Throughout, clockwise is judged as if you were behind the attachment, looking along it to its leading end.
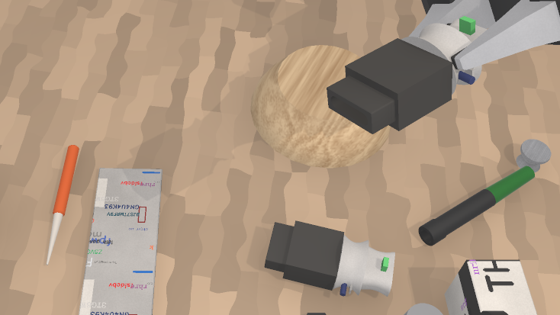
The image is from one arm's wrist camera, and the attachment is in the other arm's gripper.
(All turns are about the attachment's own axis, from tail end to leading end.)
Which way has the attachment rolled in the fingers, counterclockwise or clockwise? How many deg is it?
20° counterclockwise
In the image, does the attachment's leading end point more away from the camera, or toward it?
Toward
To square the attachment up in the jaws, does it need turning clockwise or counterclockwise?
Clockwise
